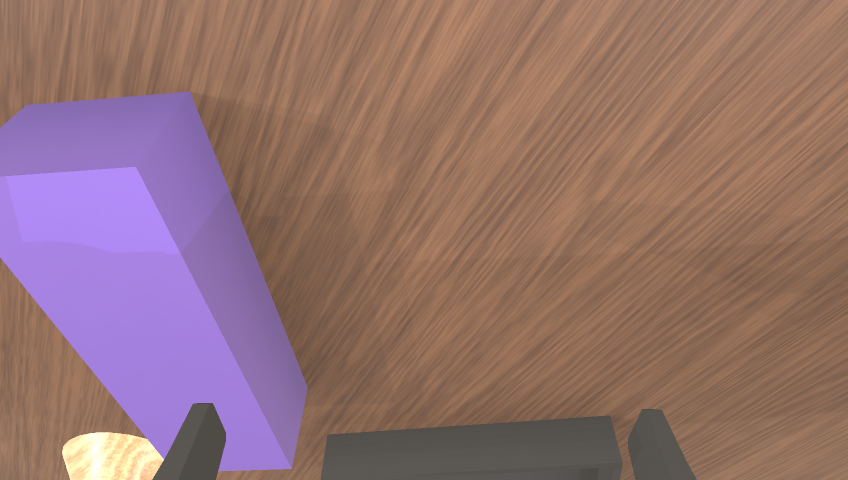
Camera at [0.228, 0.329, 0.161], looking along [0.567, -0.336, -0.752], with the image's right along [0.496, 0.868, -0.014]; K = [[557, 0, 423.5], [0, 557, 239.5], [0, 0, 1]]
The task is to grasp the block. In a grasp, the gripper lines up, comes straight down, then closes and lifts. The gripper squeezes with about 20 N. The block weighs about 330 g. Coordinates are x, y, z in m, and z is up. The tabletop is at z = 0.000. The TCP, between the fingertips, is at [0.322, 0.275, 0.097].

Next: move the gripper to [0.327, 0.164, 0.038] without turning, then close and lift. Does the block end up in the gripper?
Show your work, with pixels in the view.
Open fingertips: [49, 359] and [292, 362]
Their height above the table: 0.038 m
Way in: clear.
The fingers overlap it by 0.004 m from their tips.
Width at the pads: 0.055 m
Once gripped, the pads press on it about 5° from head-on.
Weight: about 330 g
Center of mass: [180, 316], 0.005 m horizontally from the middle of where it's gripped
The pads can hold that.
Answer: Yes

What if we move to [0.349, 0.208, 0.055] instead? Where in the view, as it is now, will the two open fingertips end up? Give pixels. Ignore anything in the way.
[165, 397] and [428, 401]

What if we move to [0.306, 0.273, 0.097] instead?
[156, 383] and [602, 389]

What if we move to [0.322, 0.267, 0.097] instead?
[191, 427] and [596, 433]

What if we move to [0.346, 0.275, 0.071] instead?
[309, 377] and [634, 381]

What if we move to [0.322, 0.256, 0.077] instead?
[186, 368] and [540, 373]

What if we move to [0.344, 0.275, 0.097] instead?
[284, 461] and [660, 467]

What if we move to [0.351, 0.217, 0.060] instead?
[182, 404] and [453, 408]
